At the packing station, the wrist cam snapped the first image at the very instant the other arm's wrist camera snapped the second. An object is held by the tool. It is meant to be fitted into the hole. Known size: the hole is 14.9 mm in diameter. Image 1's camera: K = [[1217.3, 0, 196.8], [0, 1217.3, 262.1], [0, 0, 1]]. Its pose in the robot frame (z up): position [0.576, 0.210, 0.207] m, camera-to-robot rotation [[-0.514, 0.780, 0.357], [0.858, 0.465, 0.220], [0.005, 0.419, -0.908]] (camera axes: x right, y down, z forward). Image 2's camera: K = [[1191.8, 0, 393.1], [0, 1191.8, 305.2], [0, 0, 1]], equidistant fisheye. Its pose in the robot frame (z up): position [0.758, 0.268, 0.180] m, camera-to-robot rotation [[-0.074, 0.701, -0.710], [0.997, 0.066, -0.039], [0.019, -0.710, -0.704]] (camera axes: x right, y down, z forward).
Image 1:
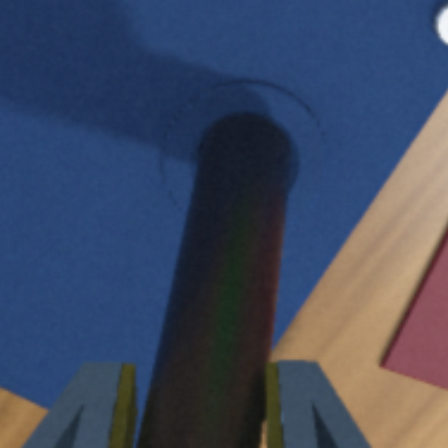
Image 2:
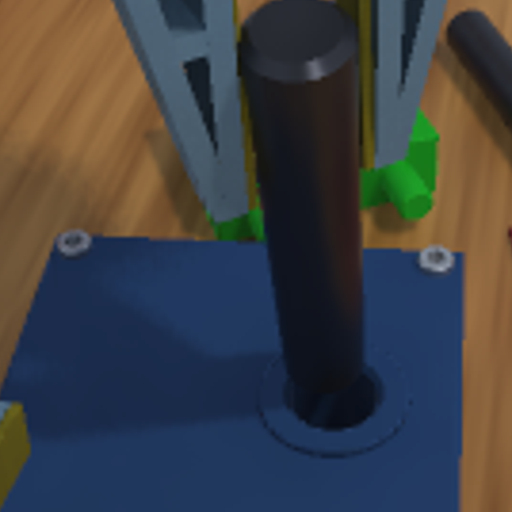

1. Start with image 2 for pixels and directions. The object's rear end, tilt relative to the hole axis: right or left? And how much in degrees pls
left, 1 degree

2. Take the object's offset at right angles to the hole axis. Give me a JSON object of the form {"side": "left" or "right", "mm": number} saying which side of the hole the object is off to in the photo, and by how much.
{"side": "left", "mm": 1}

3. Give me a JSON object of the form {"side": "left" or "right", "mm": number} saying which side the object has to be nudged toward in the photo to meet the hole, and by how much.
{"side": "right", "mm": 1}

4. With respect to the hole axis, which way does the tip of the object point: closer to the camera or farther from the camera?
farther

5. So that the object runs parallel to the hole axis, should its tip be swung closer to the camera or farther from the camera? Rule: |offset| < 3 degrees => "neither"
closer

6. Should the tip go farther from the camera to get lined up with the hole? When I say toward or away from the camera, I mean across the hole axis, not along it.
no

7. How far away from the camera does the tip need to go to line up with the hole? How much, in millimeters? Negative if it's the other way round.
-4
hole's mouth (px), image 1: [244, 163]
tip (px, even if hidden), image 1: [247, 149]
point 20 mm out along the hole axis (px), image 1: [250, 213]
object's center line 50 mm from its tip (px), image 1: [210, 376]
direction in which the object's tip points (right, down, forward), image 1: [0.12, -0.61, 0.78]
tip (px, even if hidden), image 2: [325, 361]
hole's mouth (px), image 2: [333, 392]
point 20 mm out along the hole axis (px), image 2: [331, 307]
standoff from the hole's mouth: 4 mm
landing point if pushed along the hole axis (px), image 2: [325, 376]
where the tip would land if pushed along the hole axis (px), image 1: [246, 140]
